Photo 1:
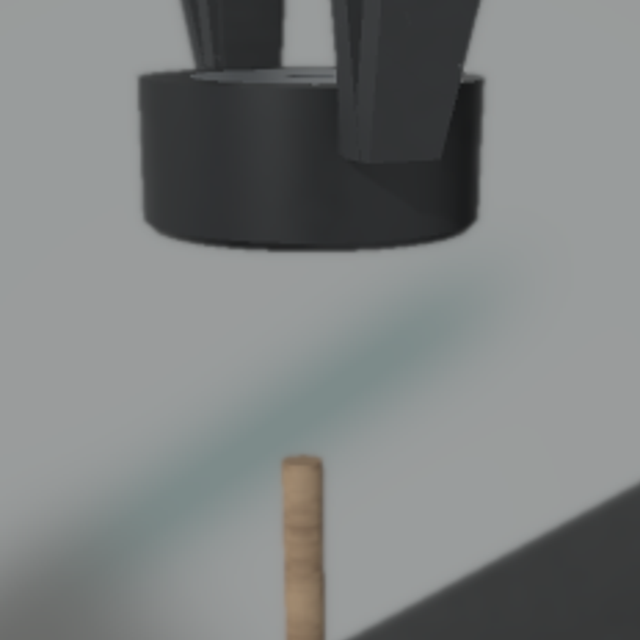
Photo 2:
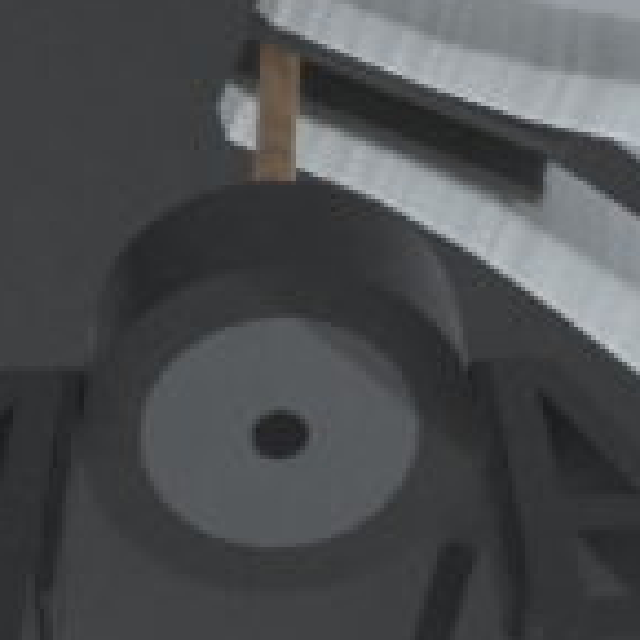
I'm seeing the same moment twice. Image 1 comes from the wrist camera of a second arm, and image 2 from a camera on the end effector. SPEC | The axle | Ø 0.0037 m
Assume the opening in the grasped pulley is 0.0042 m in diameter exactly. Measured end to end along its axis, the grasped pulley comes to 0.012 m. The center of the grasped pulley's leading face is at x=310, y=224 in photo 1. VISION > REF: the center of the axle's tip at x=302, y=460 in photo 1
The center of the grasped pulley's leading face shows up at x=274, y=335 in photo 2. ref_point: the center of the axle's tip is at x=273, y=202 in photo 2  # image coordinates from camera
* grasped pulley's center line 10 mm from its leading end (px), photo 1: x=310, y=100
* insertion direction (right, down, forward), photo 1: [0.02, 0.95, 0.32]
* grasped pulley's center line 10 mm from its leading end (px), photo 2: x=278, y=418
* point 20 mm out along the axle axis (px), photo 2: x=268, y=341
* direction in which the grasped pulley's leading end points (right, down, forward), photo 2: [-0.06, -0.36, 0.93]
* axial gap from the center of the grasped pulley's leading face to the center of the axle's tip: 20.5 mm
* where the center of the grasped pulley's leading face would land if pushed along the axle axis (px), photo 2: x=279, y=193
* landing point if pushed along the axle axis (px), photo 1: x=314, y=460

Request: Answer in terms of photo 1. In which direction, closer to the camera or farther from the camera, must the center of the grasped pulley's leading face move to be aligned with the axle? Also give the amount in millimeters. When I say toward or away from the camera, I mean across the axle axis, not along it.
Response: farther, 0.1 mm

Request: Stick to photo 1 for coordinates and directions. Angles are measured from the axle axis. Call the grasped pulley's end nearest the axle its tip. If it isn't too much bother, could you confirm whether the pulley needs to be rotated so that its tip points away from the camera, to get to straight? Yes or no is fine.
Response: No

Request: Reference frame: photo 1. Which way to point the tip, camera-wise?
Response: Toward the camera.

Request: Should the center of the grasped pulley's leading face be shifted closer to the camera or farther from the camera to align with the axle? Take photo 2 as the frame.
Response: farther
